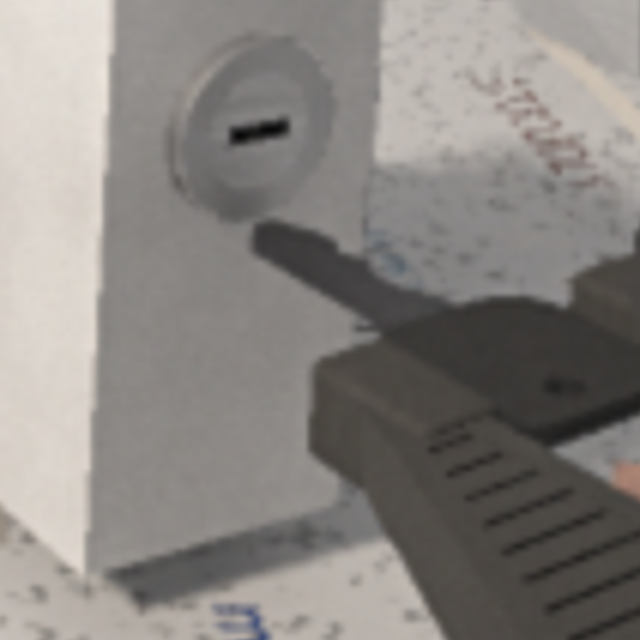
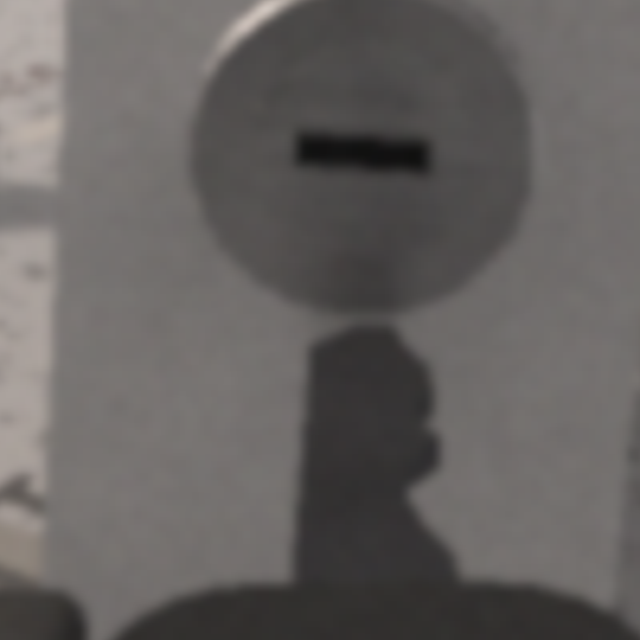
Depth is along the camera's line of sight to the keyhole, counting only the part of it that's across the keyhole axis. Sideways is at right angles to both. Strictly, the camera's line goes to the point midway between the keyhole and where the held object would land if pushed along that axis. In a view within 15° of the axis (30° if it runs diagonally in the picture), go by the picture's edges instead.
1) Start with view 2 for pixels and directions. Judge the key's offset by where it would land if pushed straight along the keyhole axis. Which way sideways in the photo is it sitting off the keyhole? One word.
right
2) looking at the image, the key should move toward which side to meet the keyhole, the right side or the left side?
the left side
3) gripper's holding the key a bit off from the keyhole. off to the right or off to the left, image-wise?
to the right
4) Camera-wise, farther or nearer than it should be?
Farther
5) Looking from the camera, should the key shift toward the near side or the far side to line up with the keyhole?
Near side
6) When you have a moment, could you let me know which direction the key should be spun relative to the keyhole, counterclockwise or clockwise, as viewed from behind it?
Clockwise
